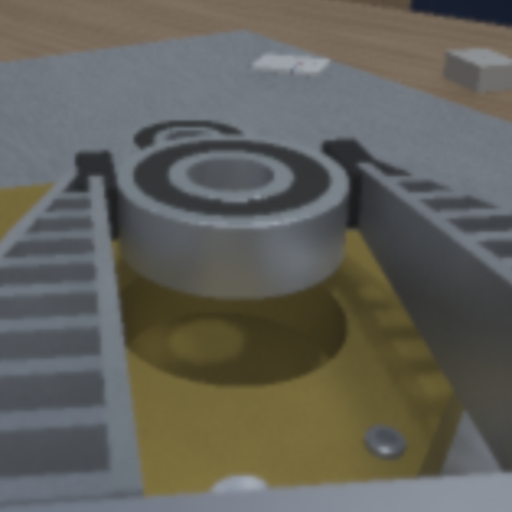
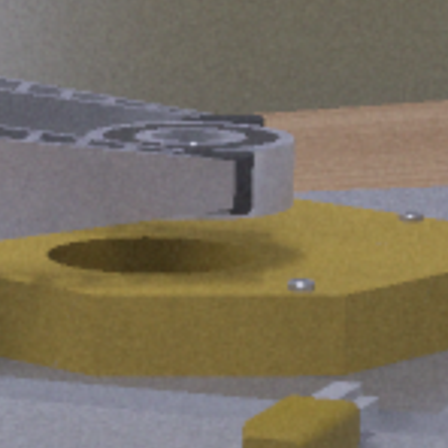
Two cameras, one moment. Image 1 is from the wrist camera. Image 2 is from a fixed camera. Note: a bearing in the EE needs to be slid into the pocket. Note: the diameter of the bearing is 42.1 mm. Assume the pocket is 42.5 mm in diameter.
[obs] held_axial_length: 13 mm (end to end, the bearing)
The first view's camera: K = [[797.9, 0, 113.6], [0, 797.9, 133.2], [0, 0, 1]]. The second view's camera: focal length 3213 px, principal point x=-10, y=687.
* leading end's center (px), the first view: x=228, y=239
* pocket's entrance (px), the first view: x=228, y=313
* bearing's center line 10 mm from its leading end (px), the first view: x=229, y=190
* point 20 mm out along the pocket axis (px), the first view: x=230, y=215
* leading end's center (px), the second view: x=189, y=202
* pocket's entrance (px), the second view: x=150, y=255
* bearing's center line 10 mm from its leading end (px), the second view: x=190, y=152
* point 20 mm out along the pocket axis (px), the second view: x=151, y=156
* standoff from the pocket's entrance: 11 mm
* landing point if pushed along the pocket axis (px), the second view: x=188, y=257
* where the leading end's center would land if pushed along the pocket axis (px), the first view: x=227, y=290
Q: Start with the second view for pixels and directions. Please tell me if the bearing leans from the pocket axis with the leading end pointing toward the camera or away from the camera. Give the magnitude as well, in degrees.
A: 0°
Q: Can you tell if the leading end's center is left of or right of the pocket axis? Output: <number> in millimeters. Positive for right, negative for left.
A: 8
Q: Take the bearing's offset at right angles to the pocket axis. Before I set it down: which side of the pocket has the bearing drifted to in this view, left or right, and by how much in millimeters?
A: Right, 8 millimeters
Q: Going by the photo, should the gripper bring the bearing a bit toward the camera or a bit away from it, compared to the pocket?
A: A bit away from the camera, 2 mm.
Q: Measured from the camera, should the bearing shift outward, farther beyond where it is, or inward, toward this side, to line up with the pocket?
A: Outward
